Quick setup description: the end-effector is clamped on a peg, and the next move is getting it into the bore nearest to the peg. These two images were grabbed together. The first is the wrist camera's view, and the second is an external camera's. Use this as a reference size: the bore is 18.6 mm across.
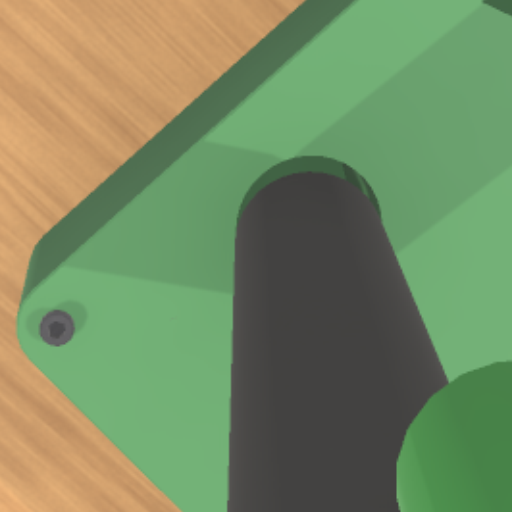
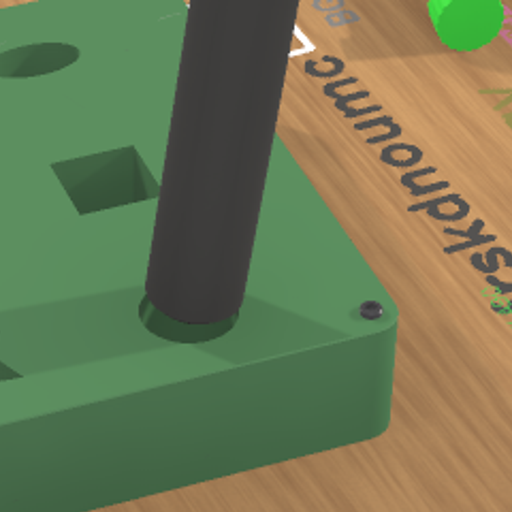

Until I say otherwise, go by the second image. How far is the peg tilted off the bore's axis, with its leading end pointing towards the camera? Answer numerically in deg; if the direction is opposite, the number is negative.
-1

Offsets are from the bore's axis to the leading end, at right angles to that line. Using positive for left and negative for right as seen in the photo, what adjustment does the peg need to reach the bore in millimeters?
+0.8 mm

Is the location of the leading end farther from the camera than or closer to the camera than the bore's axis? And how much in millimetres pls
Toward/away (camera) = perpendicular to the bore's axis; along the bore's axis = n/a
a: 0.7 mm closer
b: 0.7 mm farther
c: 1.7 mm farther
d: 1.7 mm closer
b

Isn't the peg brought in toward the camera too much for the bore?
No

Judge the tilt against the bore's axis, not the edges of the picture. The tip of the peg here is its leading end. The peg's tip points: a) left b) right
a

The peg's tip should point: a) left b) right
b
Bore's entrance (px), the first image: (309, 228)
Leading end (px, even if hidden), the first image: (309, 240)
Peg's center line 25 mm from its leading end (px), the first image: (321, 310)
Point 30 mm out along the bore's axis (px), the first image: (359, 302)
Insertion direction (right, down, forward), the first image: [-0.12, -0.15, 0.98]
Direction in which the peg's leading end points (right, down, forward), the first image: [0.00, -0.17, 0.99]
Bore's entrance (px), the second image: (188, 311)
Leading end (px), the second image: (193, 298)
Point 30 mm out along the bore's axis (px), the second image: (191, 179)
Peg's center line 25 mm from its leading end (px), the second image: (211, 191)
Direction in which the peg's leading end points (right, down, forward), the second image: [-0.11, 0.69, 0.72]
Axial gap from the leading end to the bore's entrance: 2.4 mm
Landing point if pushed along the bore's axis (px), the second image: (192, 308)
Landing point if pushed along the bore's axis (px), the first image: (305, 235)
